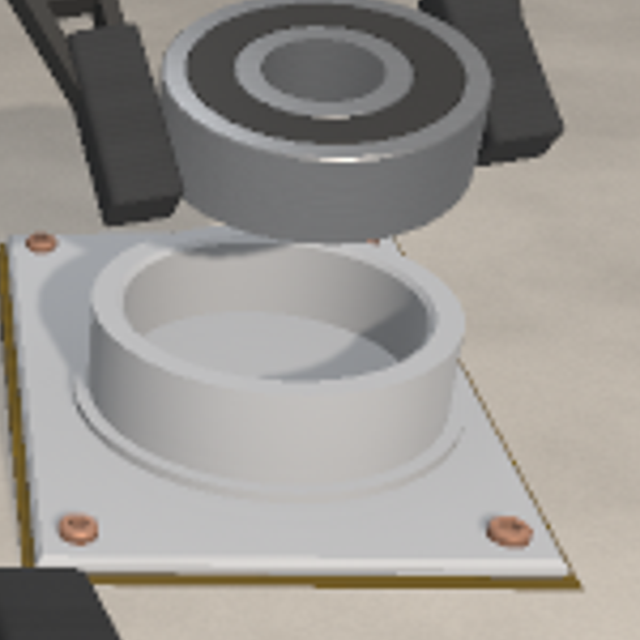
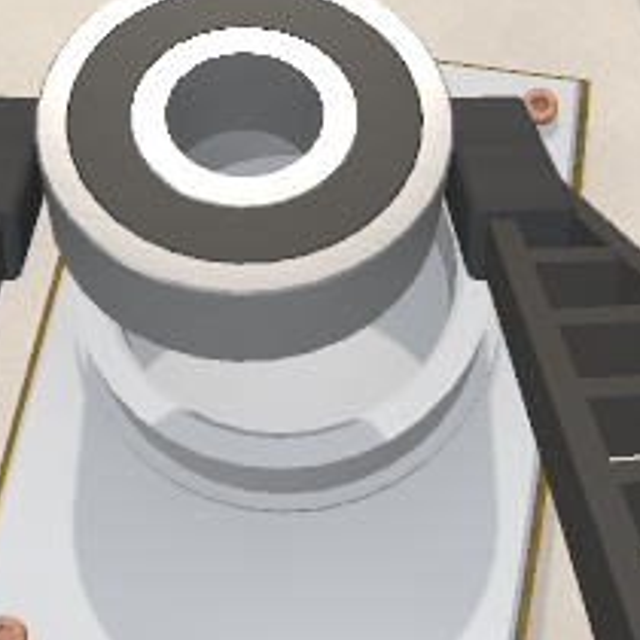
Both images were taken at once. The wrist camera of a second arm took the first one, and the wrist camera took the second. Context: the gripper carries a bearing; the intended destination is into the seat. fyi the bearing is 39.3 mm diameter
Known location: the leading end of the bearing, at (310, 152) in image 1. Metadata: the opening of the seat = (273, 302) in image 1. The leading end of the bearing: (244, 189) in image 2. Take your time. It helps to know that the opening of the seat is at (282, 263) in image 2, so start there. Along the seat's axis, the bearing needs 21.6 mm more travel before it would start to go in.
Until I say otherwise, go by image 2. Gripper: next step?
Swing the bearing's rear end 5° left and 10° toward the camera, pivoting on its leading end. Move the bearing 3.0 mm right. Then slide it straight in.
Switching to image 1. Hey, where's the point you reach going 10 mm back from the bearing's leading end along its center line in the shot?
(320, 86)
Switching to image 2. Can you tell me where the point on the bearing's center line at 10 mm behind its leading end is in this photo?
(244, 128)
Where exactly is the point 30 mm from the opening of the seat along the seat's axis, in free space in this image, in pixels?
(270, 146)
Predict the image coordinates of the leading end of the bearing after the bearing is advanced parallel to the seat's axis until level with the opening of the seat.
(256, 267)
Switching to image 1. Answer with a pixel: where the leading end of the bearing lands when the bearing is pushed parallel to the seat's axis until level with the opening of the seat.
(293, 298)
